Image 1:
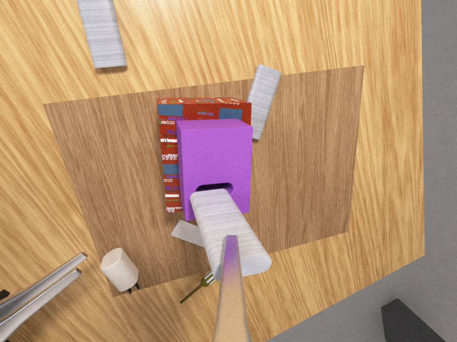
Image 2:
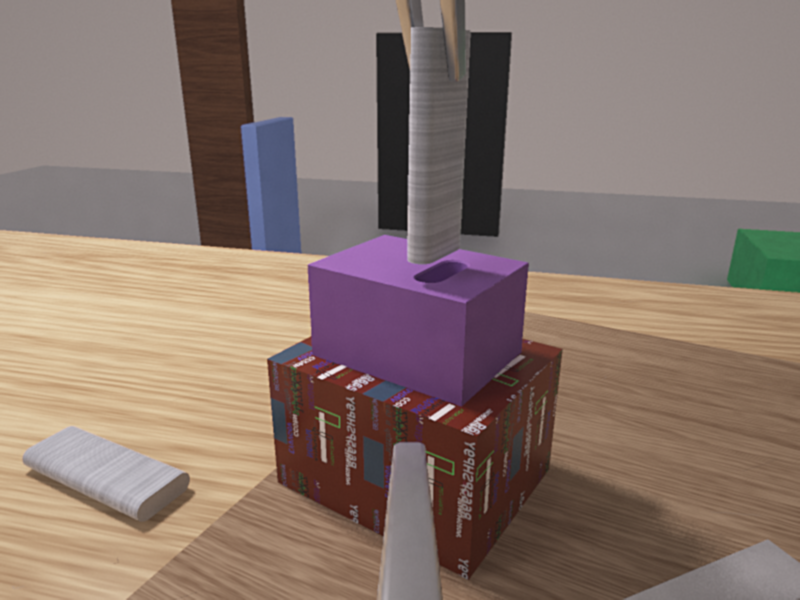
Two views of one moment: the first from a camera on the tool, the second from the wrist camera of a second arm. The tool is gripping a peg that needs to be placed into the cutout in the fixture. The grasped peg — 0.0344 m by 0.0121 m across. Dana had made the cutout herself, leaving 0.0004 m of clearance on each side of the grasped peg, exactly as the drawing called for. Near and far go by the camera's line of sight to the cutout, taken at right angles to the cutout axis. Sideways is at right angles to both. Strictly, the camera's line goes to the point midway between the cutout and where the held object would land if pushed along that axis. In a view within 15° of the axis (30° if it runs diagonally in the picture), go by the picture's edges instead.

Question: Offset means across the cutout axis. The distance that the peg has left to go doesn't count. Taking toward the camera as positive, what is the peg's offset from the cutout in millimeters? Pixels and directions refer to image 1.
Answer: 3.0 mm
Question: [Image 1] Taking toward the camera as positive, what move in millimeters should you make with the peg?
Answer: -3.0 mm
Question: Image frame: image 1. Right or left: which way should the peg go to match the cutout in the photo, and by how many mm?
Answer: Right, 6.7 mm
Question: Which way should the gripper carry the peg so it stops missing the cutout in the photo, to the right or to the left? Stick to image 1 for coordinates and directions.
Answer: It should carry it to the right.
